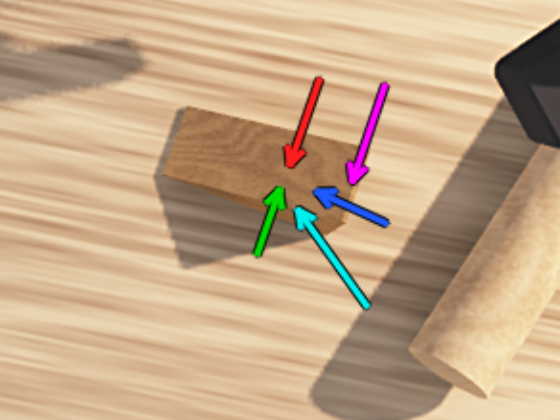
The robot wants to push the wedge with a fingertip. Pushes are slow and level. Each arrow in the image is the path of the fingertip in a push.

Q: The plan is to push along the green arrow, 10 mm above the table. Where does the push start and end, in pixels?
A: From [257, 253] to [279, 190]

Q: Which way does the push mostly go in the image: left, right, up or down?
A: up

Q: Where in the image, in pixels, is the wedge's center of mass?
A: [285, 174]

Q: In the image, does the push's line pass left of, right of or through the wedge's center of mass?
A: Through it

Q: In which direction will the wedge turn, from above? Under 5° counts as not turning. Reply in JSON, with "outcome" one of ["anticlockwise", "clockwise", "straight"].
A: {"outcome": "straight"}
